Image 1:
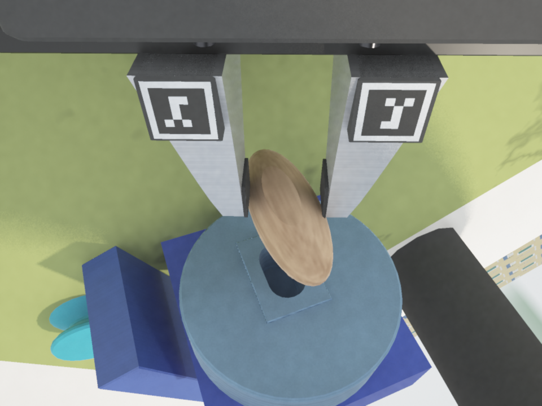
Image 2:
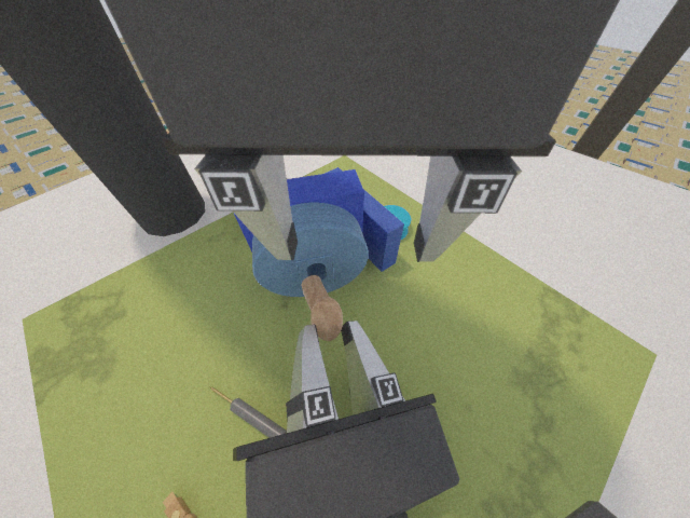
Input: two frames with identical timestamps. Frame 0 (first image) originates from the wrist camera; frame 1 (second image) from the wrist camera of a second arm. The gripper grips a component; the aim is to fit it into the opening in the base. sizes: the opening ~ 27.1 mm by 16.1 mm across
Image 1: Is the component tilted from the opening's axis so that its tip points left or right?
Right
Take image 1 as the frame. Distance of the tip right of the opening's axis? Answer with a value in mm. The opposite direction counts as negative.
6
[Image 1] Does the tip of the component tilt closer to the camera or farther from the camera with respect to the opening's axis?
Farther
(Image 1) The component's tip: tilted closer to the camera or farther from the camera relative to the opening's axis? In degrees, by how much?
Farther, 7 deg
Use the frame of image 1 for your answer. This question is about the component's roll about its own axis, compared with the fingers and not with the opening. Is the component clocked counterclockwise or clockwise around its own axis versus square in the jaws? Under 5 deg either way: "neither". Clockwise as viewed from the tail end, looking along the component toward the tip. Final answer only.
Counterclockwise
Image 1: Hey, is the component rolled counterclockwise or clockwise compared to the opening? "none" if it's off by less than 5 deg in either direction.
none
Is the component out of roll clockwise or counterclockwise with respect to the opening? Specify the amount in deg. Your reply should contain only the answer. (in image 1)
Clockwise, 1 deg
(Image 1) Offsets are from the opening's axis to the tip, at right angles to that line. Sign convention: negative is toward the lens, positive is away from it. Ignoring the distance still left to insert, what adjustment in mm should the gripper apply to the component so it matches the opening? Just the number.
-3
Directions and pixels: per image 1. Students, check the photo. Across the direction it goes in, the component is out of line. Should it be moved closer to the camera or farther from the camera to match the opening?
Closer
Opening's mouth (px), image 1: (282, 269)
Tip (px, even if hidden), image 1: (297, 252)
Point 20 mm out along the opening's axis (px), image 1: (284, 244)
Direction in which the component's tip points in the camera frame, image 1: [0.16, 0.52, 0.84]
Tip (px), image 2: (311, 285)
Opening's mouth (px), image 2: (316, 272)
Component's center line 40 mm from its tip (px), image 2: (330, 327)
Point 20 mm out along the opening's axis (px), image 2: (320, 293)
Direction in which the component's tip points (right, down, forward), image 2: [-0.43, -0.70, 0.57]
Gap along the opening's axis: 11 mm
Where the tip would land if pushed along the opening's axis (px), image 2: (309, 274)
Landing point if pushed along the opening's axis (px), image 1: (295, 265)
